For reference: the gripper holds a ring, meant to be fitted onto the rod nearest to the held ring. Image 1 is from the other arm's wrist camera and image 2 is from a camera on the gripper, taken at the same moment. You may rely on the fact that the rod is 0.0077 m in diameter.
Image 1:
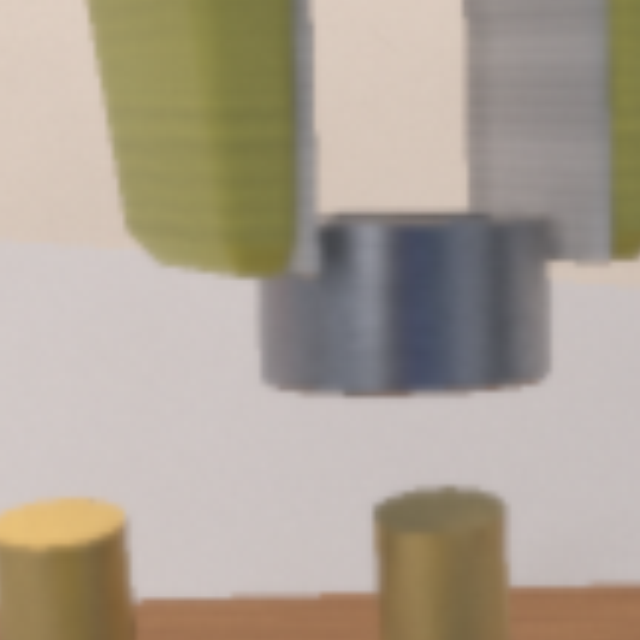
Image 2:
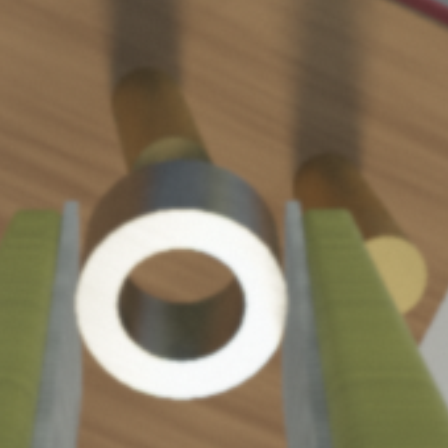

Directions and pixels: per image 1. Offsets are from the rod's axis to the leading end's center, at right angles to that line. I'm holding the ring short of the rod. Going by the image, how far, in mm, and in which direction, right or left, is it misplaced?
1.5 mm, left
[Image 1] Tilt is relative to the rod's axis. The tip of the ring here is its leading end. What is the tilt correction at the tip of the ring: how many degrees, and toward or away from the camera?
12° away from the camera
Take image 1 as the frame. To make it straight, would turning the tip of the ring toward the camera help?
No
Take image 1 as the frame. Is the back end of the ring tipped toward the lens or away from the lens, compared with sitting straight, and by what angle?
Away from the lens, 12°
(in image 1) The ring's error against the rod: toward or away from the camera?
Away
